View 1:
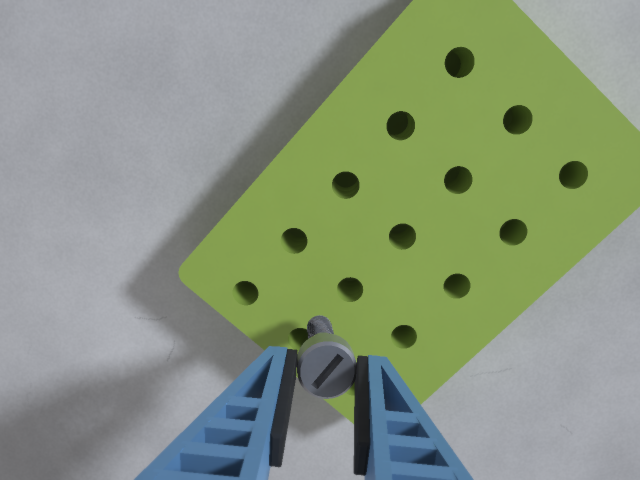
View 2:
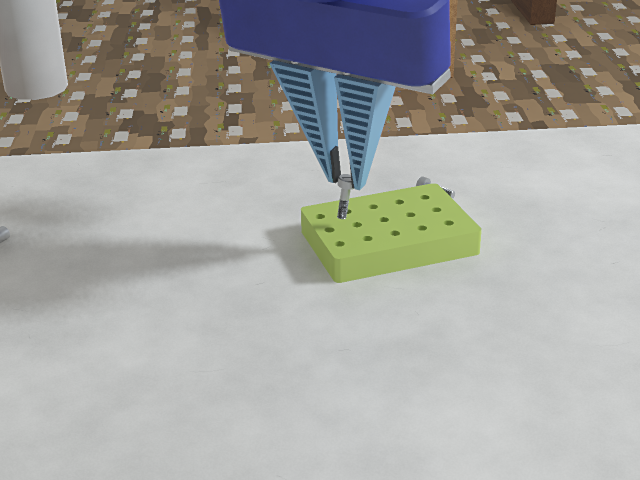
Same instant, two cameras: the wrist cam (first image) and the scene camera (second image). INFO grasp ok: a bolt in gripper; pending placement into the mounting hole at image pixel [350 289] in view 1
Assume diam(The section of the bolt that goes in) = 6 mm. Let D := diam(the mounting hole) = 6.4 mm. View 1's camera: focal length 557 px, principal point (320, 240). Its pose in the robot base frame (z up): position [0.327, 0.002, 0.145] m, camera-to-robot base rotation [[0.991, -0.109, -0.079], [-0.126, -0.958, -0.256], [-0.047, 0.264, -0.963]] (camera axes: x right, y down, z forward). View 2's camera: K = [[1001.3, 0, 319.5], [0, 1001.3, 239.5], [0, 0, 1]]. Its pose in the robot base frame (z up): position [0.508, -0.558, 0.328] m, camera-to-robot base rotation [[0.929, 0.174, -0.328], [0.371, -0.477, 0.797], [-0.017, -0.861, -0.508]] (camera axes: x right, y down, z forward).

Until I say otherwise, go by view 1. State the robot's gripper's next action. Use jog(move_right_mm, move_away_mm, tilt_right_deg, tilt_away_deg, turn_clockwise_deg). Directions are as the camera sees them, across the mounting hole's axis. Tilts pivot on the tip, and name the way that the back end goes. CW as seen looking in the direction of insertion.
jog(6.8, -7.2, -6, 7, 0)

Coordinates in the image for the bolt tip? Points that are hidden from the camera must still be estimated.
(319, 326)

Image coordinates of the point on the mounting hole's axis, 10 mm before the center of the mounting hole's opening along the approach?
(350, 305)

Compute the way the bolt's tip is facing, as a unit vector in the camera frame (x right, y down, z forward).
[-0.06, -0.15, 0.99]

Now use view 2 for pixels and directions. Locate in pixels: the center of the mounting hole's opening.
(356, 224)

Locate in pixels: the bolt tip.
(341, 217)

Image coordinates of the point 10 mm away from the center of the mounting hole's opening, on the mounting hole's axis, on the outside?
(356, 210)

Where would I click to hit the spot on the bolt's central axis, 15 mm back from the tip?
(344, 195)

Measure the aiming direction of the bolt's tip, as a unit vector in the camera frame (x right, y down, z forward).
[-0.13, 0.88, 0.46]

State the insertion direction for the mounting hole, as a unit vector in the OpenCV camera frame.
[0.02, 0.86, 0.51]

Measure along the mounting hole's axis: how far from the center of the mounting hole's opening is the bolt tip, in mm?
6.8 mm

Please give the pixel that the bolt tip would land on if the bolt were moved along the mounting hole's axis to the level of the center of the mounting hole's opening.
(341, 227)

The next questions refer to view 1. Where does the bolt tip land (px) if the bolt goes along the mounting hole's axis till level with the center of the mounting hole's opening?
(320, 315)

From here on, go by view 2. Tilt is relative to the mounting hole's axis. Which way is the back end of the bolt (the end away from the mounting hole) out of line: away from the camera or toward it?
Away from the camera

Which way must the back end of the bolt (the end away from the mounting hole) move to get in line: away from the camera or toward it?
Toward it
